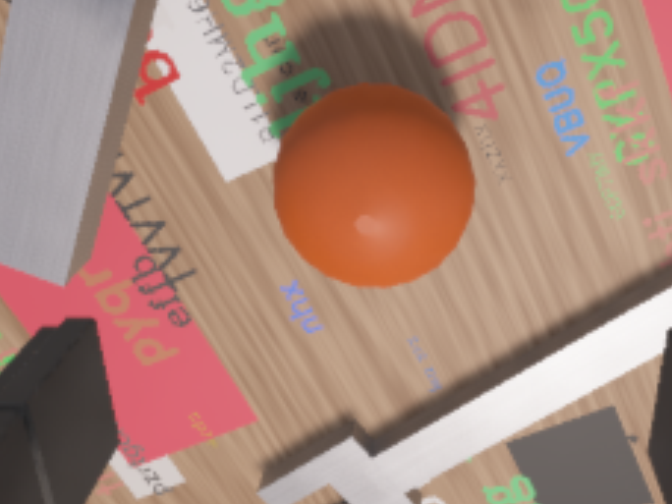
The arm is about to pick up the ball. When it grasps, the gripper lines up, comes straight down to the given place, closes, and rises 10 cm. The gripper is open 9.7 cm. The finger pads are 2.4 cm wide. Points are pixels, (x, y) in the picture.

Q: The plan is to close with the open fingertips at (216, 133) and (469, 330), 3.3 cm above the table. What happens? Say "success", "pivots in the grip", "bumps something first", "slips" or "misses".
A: success
